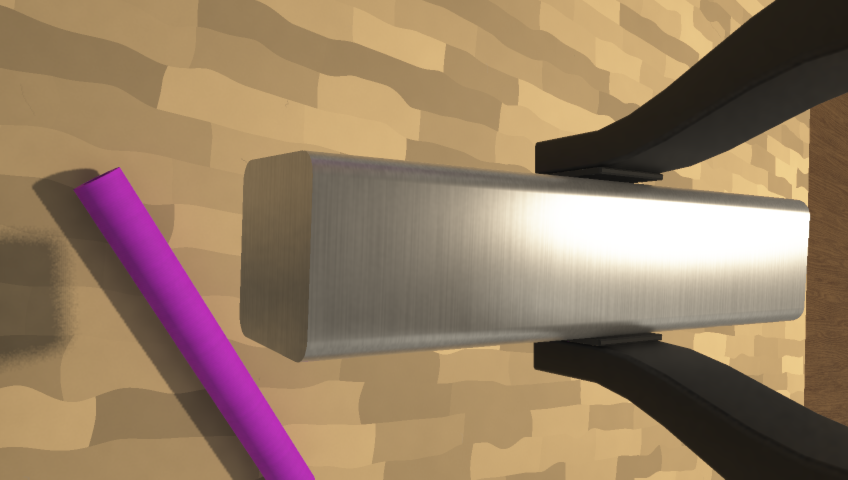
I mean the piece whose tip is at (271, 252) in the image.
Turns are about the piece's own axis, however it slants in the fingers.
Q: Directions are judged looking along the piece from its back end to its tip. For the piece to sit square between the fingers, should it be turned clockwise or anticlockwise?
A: Clockwise
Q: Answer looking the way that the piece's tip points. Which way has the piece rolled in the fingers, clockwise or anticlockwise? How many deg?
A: 3 degrees anticlockwise
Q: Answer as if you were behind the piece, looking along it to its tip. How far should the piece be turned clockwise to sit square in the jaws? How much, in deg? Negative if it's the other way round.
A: 3
